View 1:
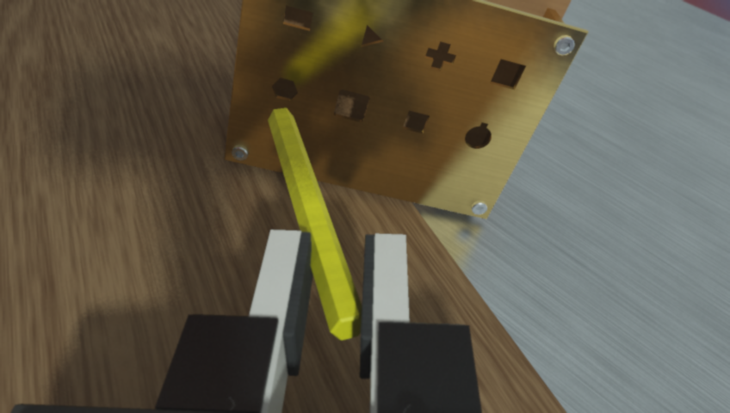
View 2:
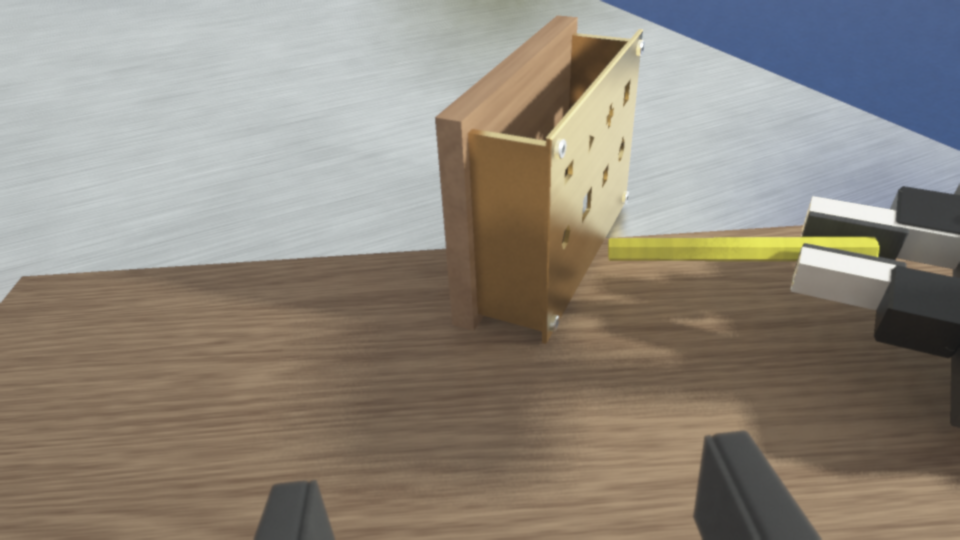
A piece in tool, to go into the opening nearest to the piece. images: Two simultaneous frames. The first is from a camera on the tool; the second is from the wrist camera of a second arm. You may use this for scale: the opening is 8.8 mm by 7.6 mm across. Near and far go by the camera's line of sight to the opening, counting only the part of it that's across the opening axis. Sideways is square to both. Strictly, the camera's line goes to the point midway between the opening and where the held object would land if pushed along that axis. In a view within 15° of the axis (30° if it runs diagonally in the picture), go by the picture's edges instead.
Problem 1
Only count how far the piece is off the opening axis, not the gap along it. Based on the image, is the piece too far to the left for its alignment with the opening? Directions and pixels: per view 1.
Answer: No

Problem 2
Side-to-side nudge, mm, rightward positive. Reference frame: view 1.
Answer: -1.3 mm

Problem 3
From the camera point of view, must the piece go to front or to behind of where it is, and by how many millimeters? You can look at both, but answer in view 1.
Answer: To front, 1.9 mm

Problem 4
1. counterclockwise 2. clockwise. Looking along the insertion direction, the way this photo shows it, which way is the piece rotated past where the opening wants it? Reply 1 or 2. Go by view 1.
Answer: 1

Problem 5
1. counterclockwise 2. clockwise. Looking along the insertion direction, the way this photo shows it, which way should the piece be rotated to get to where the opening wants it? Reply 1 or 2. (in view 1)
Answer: 2

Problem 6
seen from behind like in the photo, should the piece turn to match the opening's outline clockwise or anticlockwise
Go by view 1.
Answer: clockwise

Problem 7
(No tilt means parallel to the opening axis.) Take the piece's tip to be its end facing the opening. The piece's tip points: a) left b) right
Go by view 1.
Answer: a

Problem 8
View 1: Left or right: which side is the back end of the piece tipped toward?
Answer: Right
